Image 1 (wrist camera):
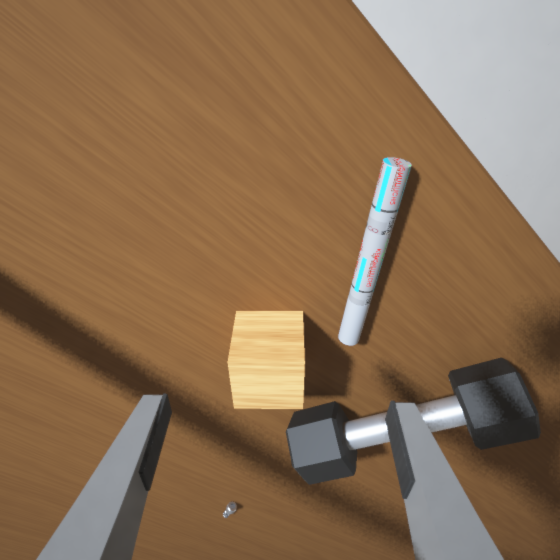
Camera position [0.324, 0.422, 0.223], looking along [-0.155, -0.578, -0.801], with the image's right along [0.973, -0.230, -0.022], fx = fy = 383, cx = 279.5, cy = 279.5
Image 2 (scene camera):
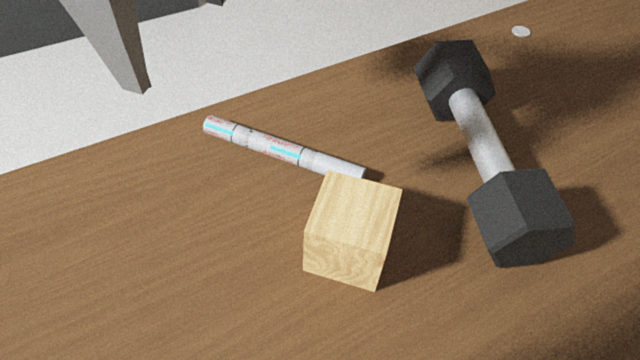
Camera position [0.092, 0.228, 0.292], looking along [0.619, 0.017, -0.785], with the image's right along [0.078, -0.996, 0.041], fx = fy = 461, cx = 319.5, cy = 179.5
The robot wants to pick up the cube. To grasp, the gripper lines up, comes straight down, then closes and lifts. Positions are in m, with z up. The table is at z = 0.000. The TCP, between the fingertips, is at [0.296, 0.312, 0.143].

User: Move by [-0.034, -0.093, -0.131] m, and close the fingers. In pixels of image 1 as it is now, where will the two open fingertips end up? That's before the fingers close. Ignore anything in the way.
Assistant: [219, 335] and [316, 338]

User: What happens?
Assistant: It's held firmly, and lifts cleanly.

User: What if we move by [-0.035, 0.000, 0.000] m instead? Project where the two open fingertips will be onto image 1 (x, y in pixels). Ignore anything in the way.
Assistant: [80, 414] and [289, 421]

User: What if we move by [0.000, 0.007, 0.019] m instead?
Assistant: [144, 443] and [398, 451]

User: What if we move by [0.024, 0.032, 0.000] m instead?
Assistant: [204, 326] and [465, 333]
